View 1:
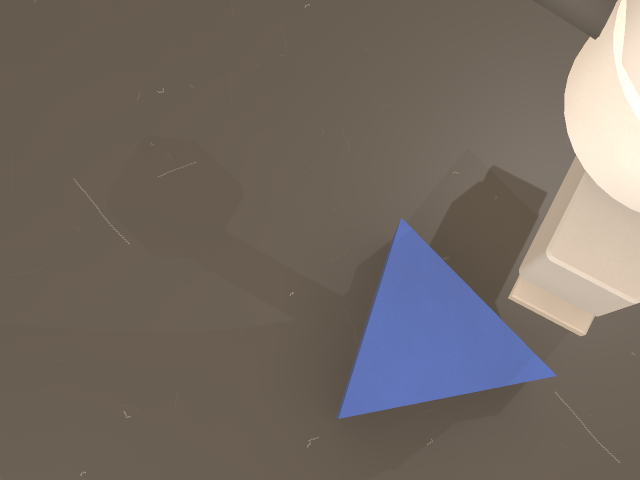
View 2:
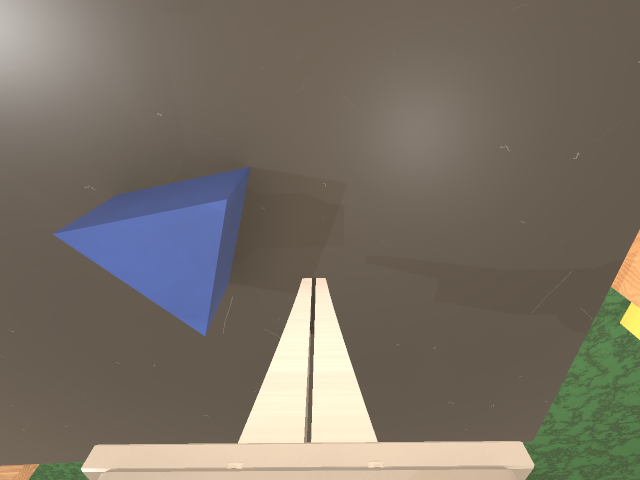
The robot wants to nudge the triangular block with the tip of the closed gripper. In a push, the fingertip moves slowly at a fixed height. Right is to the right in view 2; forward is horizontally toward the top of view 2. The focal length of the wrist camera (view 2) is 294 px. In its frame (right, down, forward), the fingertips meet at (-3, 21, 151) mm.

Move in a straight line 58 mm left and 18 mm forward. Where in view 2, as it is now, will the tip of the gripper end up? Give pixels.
(193, 251)

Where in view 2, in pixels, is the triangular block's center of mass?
(183, 238)

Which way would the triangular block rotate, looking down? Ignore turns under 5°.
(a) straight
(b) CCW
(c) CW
a

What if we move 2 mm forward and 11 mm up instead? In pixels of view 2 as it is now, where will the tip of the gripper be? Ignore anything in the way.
(313, 291)

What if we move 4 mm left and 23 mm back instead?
(306, 314)
